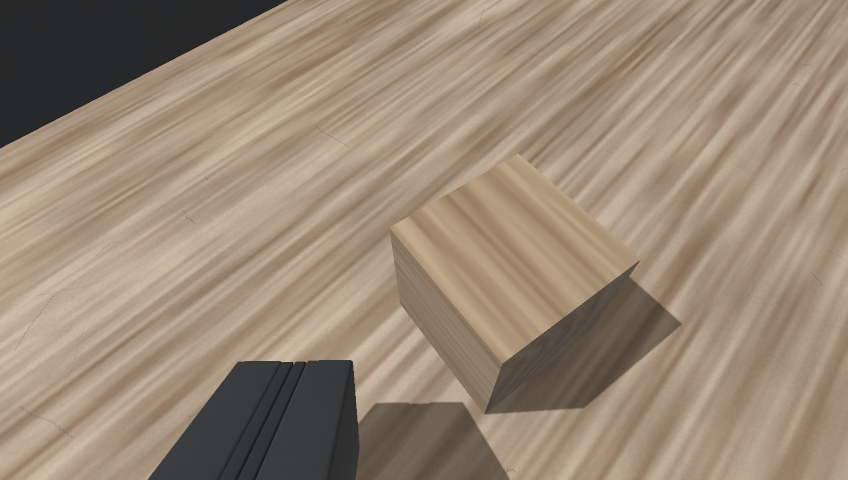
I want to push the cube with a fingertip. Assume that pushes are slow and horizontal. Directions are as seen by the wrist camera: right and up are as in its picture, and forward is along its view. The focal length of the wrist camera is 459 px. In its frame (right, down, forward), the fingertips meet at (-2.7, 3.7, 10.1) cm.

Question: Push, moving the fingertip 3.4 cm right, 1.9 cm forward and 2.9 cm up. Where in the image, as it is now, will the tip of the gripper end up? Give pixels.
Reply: (450, 267)

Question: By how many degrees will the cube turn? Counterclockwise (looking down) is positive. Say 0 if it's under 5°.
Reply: -22
